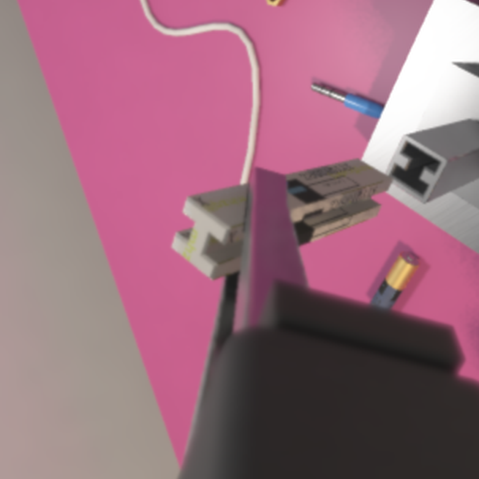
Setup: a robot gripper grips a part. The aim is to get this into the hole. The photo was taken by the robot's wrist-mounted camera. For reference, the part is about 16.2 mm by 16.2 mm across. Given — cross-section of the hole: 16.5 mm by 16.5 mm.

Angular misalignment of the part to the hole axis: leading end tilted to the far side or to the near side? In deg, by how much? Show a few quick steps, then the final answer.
If it were straight, the part would be seen about 31° from end-on
It's seen about 30° from end-on
Its rear end leans 31 - 30 = 1° to the near side, so its leading end points to the far side
Final answer: 1° to the far side

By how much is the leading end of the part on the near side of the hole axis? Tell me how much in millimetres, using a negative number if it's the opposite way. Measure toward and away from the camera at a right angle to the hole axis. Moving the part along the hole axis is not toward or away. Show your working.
Leading end at (368, 186), hole at (414, 169)
Gap along the axis ≈ 35.4 mm
Pushed straight in, it lands at (409, 172)
Its miss has a component of 5.5 px to the far side
Scale that way ≈ 2.16 px/mm
Offset = 5.5 / 2.16 = 2.5 mm
Final answer: -2.5

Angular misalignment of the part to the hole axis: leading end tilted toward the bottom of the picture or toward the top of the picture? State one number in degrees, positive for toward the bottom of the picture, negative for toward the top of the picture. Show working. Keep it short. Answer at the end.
Leading end at (368, 186)
50 mm back along its center line: (292, 209)
If it were straight, that would be at (290, 214)
The difference has a component of 3.7 px toward the top of the picture
At about 3.18 px/mm, that's 3.7 / 3.18 = 1.2 mm
Its rear end leans asin(1.2 / 50) = 1° that way, so its leading end points toward the bottom of the picture
Final answer: 1

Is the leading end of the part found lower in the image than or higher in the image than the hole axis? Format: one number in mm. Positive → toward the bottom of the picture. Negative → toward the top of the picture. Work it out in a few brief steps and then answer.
Leading end at (368, 186), hole at (414, 169)
Gap along the axis ≈ 35.4 mm
Pushed straight in, it lands at (409, 172)
Its miss has a component of 1.2 px toward the bottom of the picture
Scale that way ≈ 2.39 px/mm
Offset = 1.2 / 2.39 = 0.5 mm
Final answer: 0.5

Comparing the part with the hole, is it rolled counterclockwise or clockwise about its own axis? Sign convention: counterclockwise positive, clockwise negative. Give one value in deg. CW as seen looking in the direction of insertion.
3

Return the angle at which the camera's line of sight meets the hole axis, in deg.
27

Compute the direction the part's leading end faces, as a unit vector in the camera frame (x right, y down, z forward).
[0.60, -0.11, 0.80]

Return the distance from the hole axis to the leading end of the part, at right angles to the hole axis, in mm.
2.6
